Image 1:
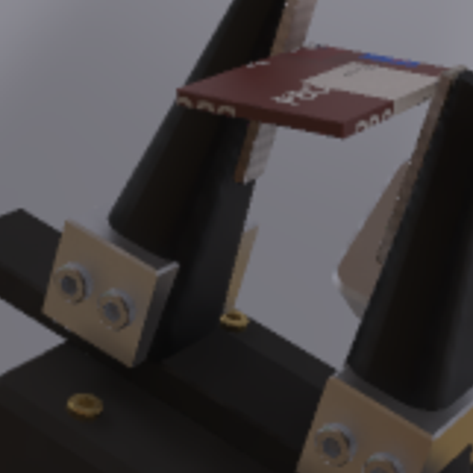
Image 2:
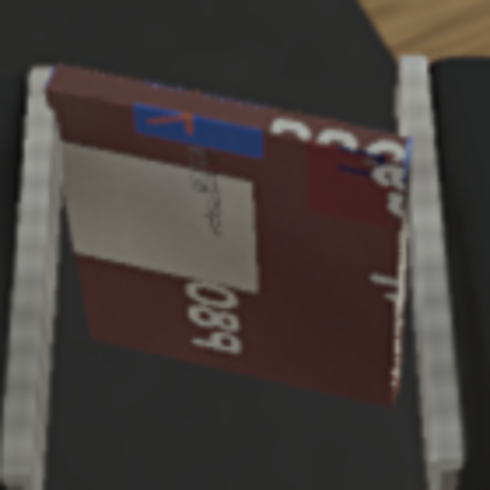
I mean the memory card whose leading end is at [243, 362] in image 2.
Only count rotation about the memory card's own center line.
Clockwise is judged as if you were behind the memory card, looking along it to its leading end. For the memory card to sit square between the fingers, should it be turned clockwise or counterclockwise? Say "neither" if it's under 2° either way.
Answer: Counterclockwise
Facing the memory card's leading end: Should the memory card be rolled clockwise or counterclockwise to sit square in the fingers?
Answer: Clockwise
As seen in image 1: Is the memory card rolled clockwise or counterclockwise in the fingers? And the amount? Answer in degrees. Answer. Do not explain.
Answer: Counterclockwise, 17°
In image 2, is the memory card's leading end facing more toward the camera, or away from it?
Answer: Away
